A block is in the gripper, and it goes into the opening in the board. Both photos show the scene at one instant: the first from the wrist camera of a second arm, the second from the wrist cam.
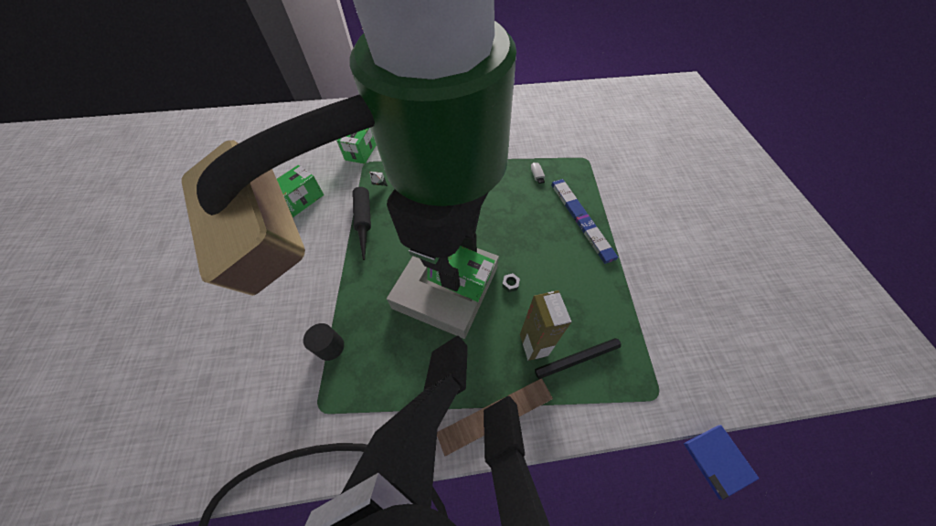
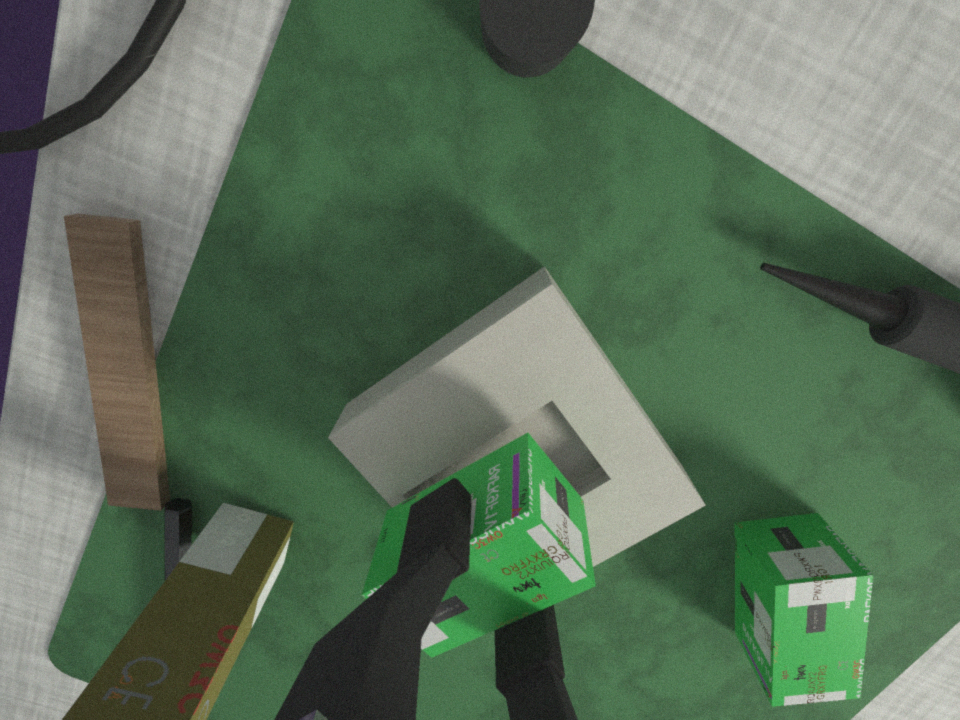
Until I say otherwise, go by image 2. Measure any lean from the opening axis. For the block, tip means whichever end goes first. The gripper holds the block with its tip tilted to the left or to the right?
The tip is tilted to the right.
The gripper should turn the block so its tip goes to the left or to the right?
So the tip goes to the left.
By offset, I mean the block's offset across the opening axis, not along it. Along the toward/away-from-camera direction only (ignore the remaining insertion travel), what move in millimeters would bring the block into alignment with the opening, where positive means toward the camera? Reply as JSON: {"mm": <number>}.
{"mm": 4}
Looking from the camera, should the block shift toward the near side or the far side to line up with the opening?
Near side
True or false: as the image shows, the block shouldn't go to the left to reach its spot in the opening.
True
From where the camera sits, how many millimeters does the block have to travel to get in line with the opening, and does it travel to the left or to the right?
7 mm, to the right
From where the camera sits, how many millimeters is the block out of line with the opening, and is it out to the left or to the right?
7 mm, to the left
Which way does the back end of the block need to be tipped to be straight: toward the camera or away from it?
The back end needs to be tipped toward the camera.
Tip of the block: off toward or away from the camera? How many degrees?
Toward, 6°
